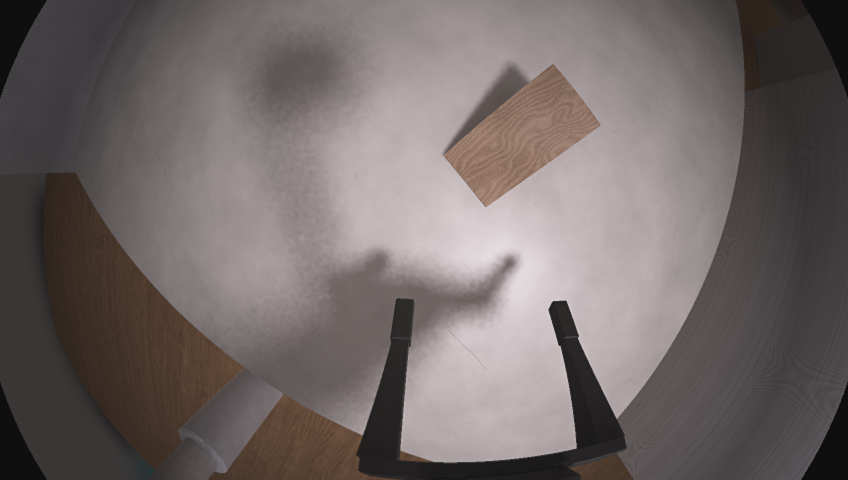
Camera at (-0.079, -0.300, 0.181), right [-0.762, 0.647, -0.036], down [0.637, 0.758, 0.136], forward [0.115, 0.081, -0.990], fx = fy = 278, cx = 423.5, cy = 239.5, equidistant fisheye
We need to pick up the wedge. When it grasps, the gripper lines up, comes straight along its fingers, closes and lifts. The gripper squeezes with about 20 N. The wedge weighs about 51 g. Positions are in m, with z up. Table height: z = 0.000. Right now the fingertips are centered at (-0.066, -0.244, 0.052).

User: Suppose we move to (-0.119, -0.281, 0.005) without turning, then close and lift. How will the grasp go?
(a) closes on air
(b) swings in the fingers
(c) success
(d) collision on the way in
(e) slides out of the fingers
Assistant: e

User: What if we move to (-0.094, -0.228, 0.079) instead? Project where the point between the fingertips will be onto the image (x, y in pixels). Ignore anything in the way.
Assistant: (566, 313)

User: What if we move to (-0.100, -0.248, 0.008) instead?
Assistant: (509, 243)
